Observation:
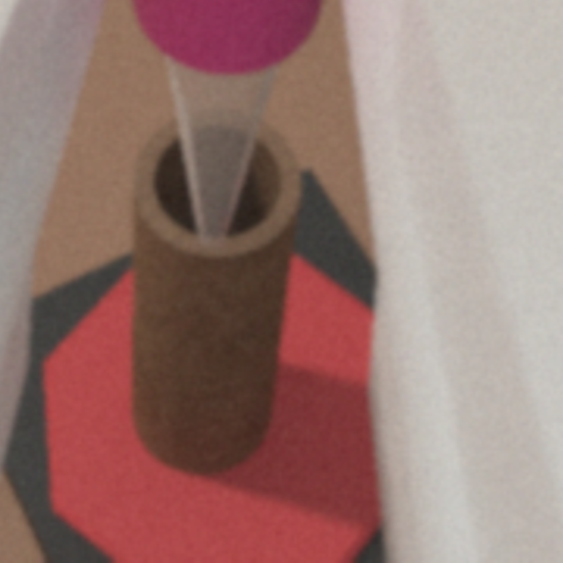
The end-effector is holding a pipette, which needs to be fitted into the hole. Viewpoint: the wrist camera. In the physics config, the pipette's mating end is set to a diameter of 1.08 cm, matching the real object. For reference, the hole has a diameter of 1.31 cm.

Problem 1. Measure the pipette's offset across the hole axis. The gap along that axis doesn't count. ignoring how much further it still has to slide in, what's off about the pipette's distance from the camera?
it's too close
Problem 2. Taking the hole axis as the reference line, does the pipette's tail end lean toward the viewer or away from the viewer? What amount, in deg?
toward, 2.6°
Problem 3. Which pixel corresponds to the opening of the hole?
(217, 180)
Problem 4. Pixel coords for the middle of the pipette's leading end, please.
(212, 237)
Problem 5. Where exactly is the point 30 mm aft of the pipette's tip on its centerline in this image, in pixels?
(222, 74)
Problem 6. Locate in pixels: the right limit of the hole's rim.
(281, 184)
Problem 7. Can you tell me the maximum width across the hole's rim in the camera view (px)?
128 px
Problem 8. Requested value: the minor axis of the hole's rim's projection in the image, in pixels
112 px
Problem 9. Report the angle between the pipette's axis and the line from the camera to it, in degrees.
25.7°
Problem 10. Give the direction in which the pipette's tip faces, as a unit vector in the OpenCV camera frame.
[-0.07, 0.60, 0.80]
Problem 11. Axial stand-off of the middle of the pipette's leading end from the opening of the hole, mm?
15.1 mm
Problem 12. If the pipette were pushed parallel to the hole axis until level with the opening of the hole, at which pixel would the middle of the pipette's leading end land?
(207, 313)
